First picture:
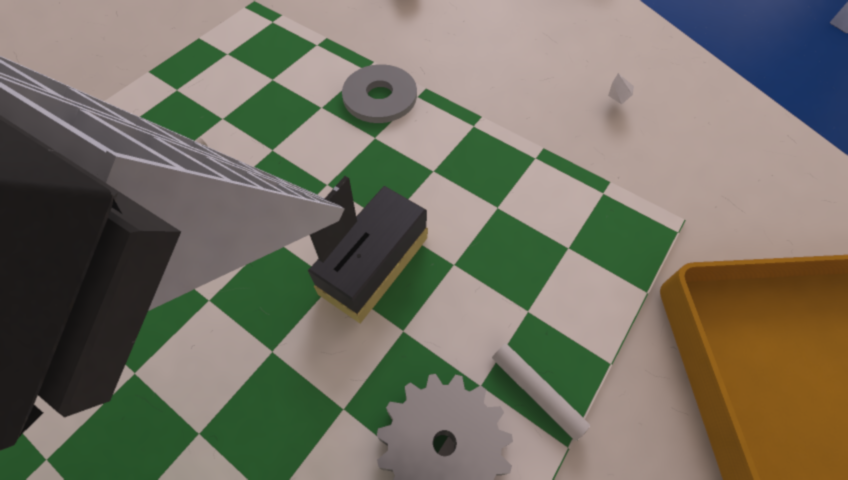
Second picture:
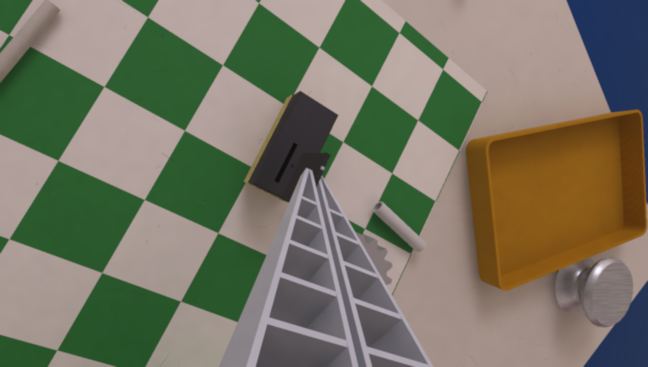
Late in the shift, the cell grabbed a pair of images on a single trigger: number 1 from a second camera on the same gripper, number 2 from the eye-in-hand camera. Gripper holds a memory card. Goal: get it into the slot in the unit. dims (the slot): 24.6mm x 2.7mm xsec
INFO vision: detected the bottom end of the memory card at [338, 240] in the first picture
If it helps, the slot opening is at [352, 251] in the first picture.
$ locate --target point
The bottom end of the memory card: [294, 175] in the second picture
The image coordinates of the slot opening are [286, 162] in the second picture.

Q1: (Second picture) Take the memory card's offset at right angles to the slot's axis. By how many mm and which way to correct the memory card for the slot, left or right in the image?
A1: 2 mm right
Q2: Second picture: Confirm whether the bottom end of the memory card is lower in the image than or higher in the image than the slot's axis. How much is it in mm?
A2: Lower, 6 mm
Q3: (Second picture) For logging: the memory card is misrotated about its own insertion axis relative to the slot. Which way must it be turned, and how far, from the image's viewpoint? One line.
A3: clockwise 2 degrees
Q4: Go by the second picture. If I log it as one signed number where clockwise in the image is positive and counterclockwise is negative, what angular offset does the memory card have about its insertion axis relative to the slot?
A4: -2°
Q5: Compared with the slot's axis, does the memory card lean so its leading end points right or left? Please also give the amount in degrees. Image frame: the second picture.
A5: Left, 2°
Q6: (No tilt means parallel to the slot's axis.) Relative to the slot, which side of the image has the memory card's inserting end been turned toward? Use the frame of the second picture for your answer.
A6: Left
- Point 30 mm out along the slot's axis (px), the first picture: [342, 217]
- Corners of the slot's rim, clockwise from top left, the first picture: [365, 231], [370, 234], [337, 272], [333, 269]
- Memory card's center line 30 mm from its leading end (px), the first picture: [328, 201]
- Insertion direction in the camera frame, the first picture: [-0.01, 0.49, 0.87]
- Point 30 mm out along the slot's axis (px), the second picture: [302, 162]
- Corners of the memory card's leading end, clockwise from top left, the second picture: [301, 153], [305, 154], [286, 197], [282, 196]
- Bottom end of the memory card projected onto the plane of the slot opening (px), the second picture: [283, 173]
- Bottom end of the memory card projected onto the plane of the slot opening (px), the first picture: [346, 263]
